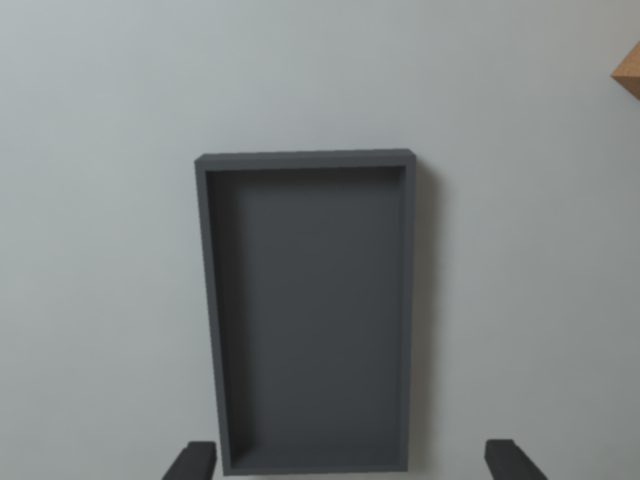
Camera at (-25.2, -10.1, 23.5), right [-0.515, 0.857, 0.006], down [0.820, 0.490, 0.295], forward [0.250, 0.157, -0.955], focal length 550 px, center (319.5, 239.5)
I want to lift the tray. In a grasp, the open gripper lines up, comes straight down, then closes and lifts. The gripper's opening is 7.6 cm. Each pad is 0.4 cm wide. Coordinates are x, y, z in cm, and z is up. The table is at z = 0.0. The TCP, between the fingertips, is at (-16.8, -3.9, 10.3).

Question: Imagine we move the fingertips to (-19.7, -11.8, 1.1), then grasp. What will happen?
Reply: A finger hits the tray on the way in.

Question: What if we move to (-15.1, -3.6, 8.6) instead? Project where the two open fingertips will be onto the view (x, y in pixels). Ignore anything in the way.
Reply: (209, 457) and (444, 456)

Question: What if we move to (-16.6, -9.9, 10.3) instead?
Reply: (16, 362) and (299, 361)
